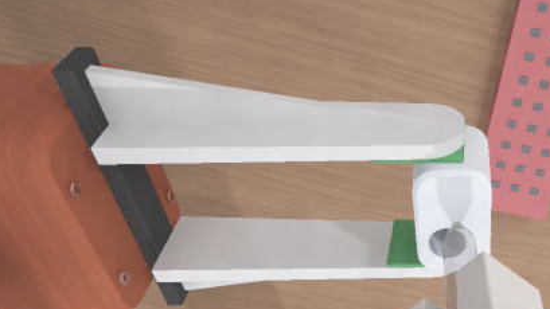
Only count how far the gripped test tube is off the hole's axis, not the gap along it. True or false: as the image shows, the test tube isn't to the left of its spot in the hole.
True
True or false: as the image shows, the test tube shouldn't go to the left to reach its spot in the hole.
False
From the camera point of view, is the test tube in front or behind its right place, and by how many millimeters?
In front, 7.5 mm
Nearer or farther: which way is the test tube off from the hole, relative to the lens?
Nearer
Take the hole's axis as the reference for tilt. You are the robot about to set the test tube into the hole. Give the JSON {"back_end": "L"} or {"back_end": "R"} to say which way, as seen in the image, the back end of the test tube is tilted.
{"back_end": "R"}
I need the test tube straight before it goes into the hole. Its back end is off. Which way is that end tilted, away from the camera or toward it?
Toward the camera.
